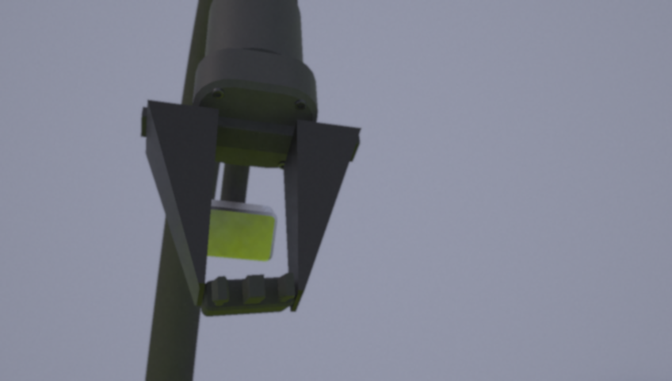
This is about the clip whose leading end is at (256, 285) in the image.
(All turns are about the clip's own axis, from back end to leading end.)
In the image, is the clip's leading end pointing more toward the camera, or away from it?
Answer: toward
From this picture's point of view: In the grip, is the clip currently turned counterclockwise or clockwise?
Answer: counterclockwise
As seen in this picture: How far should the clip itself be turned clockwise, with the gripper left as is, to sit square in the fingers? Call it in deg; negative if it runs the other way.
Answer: 7
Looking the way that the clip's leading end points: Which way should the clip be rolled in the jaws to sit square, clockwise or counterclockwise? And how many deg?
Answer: counterclockwise, 7 deg
